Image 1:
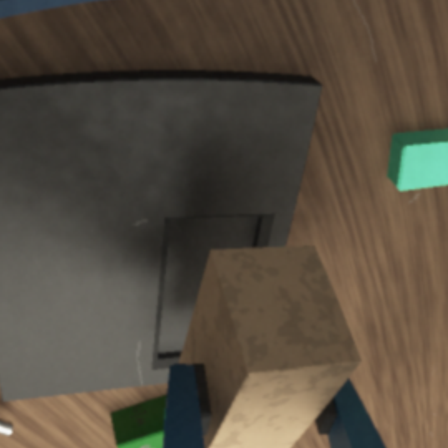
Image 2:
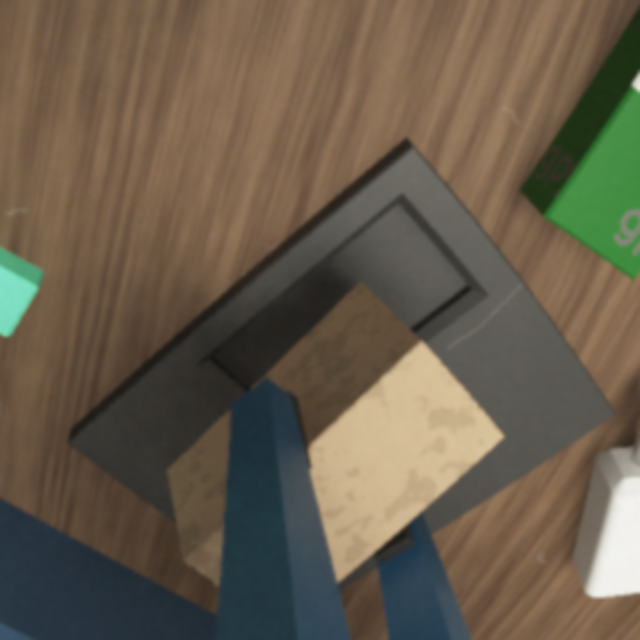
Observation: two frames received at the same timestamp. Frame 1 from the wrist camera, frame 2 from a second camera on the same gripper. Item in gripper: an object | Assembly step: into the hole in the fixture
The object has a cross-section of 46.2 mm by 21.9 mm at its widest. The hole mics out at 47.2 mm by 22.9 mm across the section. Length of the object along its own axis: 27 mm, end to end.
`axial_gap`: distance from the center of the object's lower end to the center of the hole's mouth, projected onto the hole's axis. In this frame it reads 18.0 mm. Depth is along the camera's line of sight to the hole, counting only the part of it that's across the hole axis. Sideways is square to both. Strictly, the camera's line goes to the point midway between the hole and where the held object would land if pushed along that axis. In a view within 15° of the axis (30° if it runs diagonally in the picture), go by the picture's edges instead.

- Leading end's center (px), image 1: (237, 314)
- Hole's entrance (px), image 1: (208, 298)
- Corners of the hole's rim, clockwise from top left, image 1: (172, 224), (266, 220), (235, 356), (158, 364)
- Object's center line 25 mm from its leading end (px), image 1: (267, 415)
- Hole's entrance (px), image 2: (341, 329)
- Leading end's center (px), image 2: (304, 416)
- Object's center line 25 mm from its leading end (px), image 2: (344, 492)
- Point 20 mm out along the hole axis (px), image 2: (355, 388)
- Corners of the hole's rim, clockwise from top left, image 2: (209, 365), (400, 207), (474, 294), (288, 434)
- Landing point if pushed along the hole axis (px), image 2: (296, 361)
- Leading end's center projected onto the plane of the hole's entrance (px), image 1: (215, 265)
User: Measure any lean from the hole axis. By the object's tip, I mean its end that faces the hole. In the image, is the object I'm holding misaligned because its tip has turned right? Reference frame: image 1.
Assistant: Yes
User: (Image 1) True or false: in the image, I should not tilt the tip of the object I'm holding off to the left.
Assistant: False
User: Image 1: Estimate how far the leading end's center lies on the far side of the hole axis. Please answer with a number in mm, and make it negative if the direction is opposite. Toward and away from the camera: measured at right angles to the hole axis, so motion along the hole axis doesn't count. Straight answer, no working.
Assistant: -10
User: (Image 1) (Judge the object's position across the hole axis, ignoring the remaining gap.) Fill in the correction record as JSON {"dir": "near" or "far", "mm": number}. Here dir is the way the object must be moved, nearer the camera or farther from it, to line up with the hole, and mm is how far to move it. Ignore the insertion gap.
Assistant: {"dir": "far", "mm": 10}
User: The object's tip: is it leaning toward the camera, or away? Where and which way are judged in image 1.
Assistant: toward
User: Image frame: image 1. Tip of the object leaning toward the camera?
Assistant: Yes
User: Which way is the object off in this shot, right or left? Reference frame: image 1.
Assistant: It's off to the right.
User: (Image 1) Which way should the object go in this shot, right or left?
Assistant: It should go left.
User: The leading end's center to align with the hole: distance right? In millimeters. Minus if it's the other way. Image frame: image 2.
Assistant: 10
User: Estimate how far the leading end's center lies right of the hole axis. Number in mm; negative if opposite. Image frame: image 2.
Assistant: -10
